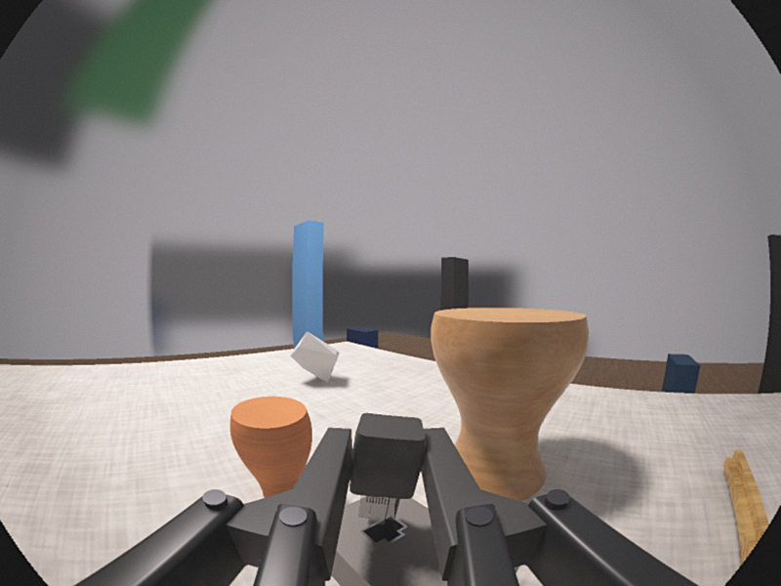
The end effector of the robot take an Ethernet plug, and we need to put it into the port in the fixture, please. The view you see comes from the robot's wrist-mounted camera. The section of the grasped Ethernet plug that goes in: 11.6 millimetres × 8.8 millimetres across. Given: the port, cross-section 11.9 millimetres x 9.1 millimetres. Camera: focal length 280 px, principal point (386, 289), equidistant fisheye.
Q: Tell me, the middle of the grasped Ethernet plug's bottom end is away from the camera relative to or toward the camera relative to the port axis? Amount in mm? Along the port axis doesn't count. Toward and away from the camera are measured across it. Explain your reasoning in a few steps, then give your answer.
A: Tip at (376, 511), port at (383, 529)
Gap along the axis ≈ 5.7 mm
Pushed straight in, it lands at (376, 522)
Its miss has a component of 7.0 px away from the camera
Scale that way ≈ 2.02 px/mm
Offset = 7.0 / 2.02 = 3.5 mm
Answer: 3.5 mm away
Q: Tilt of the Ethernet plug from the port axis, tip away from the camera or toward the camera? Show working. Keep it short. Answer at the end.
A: If it were straight, the Ethernet plug would be seen about 44° from end-on
It's seen about 36° from end-on
Its rear end leans 44 - 36 = 8° toward the camera, so its tip points away from the camera
Answer: Away
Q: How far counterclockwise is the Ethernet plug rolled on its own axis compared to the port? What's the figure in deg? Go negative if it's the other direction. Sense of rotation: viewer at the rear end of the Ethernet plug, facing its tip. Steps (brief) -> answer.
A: Across its tip, its midline runs from (358, 509) to (394, 513)
Matched to the port, that would run from (362, 518) to (390, 504)
So it's rolled about 40° clockwise
Answer: -40
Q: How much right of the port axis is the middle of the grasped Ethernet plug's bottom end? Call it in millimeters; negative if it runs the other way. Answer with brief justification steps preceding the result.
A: Tip at (376, 511), port at (383, 529)
Gap along the axis ≈ 5.7 mm
Pushed straight in, it lands at (376, 522)
Its miss has a component of 6.9 px left
Scale that way ≈ 3.04 px/mm
Offset = 6.9 / 3.04 = 2.3 mm
Answer: -2.3
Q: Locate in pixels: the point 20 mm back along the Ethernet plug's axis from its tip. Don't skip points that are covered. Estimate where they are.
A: (383, 473)
